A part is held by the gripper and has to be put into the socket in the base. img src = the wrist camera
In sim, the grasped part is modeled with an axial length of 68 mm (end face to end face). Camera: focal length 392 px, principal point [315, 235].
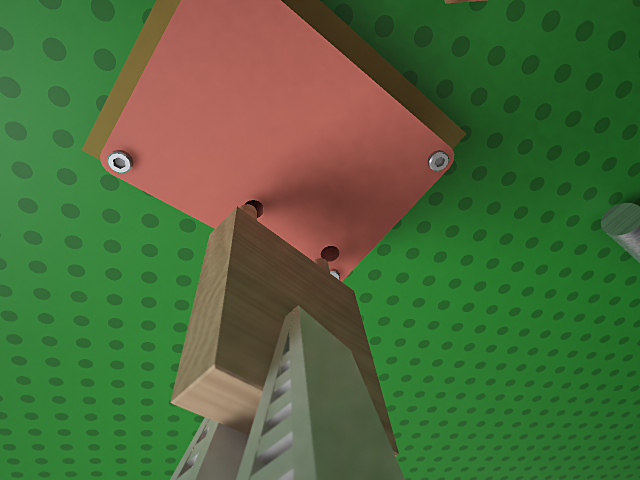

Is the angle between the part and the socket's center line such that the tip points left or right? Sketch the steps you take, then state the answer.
Tip at [285, 239]
30 mm back along its center line: [289, 299]
If it were straight, that would be at [292, 298]
The difference has a component of 3.2 px left
At about 3.65 px/mm, that's 3.2 / 3.65 = 0.9 mm
Its rear end leans asin(0.9 / 30) = 2° that way, so its tip points right
Answer: right

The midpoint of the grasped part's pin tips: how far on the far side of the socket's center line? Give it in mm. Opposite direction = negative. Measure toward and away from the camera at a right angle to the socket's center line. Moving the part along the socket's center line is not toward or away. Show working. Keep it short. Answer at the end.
Tip at [285, 239], socket at [293, 232]
Gap along the axis ≈ 2.6 mm
Pushed straight in, it lands at [284, 235]
Its miss has a component of 1.5 px to the far side
Scale that way ≈ 2.46 px/mm
Offset = 1.5 / 2.46 = 0.6 mm
Answer: 0.6

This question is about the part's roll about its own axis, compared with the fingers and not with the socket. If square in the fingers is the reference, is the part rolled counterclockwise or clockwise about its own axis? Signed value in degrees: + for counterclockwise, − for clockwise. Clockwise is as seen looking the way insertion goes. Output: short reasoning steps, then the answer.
Across its tip, its midline runs from [239, 206] to [325, 268]
Square in the fingers, that would run from [239, 206] to [325, 268]
So it's rolled about 0°
Answer: 0

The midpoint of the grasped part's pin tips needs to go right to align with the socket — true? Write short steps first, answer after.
Tip at [285, 239], socket at [293, 232]
Gap along the axis ≈ 2.6 mm
Pushed straight in, it lands at [284, 235]
Its miss has a component of 9.2 px left
Scale that way ≈ 2.91 px/mm
Offset = 9.2 / 2.91 = 3.2 mm
Answer: yes

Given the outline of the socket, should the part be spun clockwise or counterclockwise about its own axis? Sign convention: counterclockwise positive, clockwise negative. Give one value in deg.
6

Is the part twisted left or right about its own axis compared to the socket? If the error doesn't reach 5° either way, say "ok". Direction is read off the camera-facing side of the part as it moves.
right
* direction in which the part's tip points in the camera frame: [-0.10, -0.54, 0.84]
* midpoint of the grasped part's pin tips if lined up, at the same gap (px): [294, 236]
